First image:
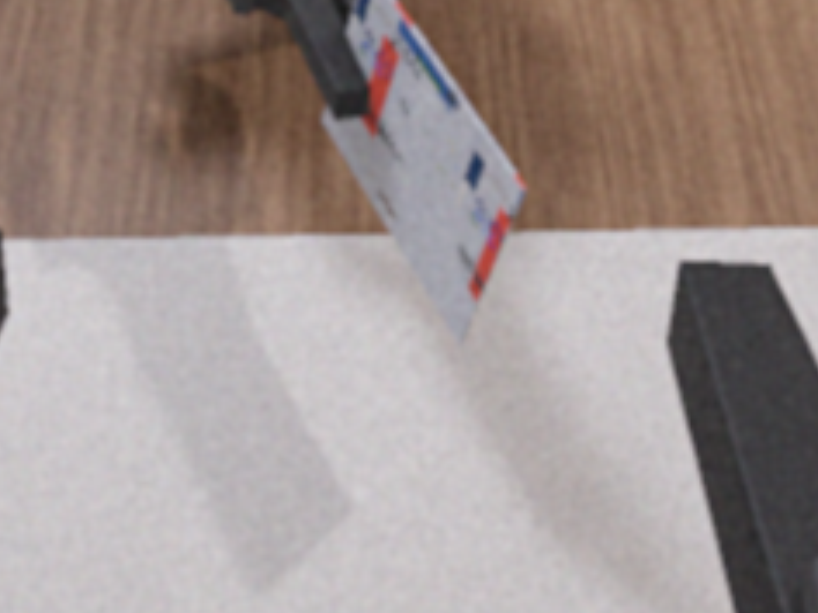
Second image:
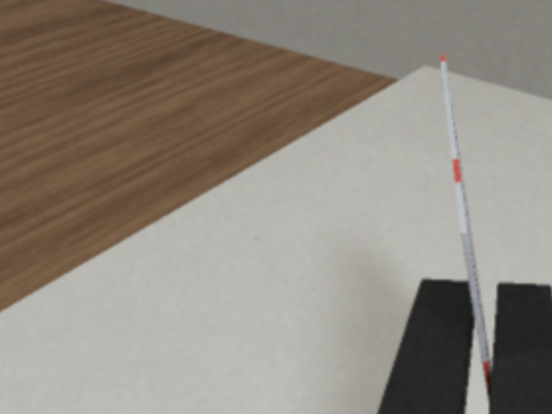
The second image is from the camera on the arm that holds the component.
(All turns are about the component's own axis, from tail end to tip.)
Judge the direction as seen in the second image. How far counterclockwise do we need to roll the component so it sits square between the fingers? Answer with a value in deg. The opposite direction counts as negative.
-9
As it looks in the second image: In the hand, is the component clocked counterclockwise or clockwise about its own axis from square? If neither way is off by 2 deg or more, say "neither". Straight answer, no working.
Counterclockwise
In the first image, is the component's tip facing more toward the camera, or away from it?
Toward
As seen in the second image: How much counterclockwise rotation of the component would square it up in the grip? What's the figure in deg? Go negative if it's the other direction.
-9
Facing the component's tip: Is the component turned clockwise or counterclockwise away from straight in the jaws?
Clockwise
